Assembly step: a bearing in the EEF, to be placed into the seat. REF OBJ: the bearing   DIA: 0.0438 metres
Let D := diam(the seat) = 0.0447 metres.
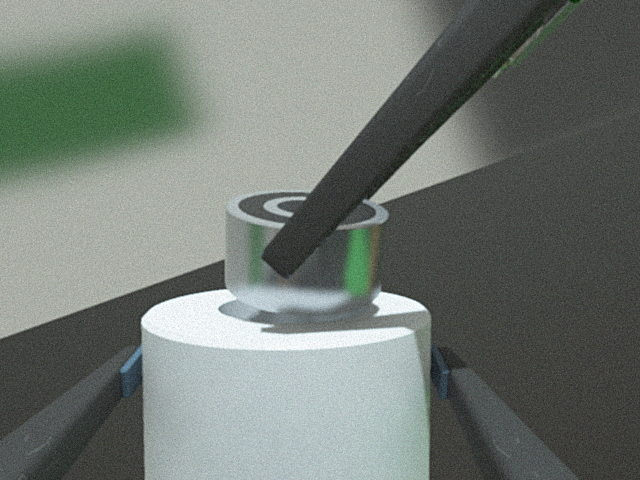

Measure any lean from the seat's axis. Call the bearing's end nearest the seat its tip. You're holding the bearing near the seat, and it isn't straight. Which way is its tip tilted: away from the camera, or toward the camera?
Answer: away

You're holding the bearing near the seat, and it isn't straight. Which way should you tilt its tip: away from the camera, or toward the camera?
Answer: toward

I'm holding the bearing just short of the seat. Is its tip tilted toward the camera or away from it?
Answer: Away from the camera.

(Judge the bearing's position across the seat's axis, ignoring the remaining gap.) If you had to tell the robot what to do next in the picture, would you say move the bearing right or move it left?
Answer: I'd say move it left.

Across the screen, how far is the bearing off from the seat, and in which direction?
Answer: 2.7 mm to the right

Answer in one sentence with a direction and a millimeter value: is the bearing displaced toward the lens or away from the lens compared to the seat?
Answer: It is displaced 6.1 mm toward the lens.

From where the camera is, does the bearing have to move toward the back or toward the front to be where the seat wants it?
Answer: back

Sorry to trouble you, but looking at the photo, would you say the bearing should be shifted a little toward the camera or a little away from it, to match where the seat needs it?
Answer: away

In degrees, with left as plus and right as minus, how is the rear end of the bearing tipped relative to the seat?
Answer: -3°
